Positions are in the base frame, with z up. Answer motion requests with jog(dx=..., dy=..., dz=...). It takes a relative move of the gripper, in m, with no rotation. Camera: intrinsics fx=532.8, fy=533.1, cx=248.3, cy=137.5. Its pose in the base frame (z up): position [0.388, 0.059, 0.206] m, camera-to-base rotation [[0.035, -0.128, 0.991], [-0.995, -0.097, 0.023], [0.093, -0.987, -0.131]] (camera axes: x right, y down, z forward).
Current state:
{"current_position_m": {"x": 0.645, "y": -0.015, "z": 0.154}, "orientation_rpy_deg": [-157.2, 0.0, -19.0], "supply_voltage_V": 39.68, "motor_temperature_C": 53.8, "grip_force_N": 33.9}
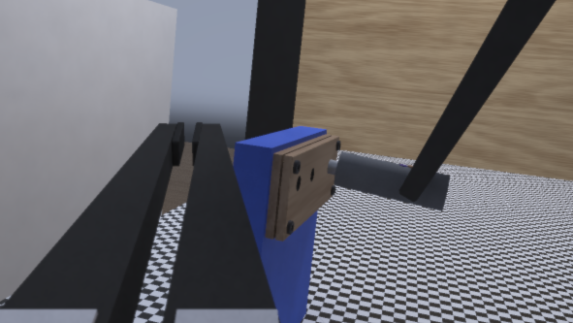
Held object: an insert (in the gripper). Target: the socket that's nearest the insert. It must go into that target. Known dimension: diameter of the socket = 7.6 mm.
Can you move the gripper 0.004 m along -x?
jog(dx=-0.004, dy=0.000, dz=0.000)

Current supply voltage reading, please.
39.68 V
